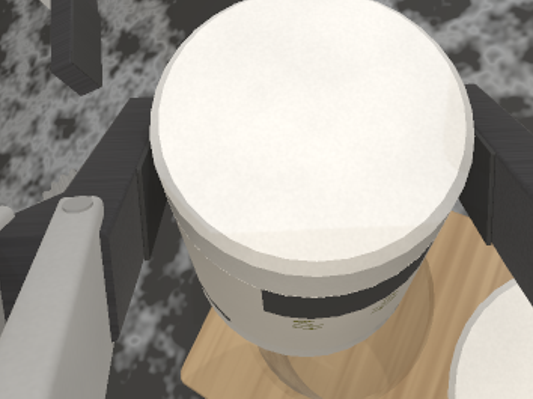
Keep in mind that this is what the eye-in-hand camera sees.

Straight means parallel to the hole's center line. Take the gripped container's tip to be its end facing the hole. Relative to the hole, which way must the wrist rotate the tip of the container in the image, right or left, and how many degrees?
Right, 21.3 degrees
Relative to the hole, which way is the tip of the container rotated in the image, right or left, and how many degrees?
Left, 21.3 degrees
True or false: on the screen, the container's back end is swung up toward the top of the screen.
True
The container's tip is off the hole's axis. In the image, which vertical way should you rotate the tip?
Up
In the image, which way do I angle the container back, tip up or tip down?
Tip up
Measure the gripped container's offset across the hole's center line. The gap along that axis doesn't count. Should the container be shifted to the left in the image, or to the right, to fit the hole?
It should be shifted to the left.
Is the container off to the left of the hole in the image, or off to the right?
It's off to the right.
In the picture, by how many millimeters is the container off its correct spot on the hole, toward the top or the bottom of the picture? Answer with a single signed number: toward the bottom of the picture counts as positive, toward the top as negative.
-6.0 mm
